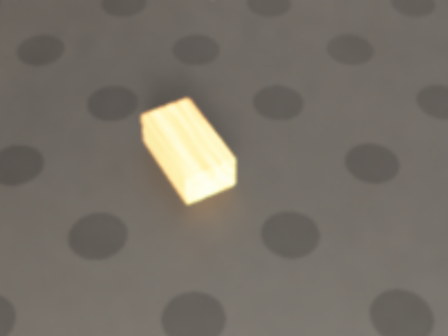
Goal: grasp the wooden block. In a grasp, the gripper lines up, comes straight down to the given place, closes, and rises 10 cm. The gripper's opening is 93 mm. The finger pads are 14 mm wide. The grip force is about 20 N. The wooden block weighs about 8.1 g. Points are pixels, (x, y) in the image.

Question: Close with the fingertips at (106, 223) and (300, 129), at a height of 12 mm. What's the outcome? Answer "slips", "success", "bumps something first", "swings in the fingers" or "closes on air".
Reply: success
